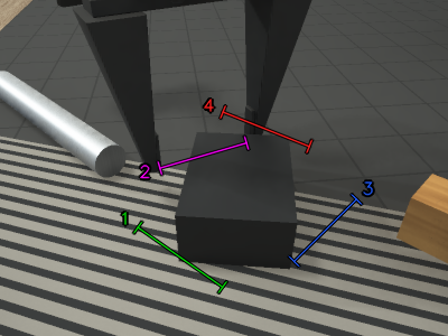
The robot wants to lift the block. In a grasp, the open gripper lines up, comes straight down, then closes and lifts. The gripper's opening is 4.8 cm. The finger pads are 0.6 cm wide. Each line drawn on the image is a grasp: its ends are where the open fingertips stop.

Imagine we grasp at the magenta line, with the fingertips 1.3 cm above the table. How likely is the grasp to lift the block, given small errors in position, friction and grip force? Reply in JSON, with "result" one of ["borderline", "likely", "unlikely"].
{"result": "unlikely"}
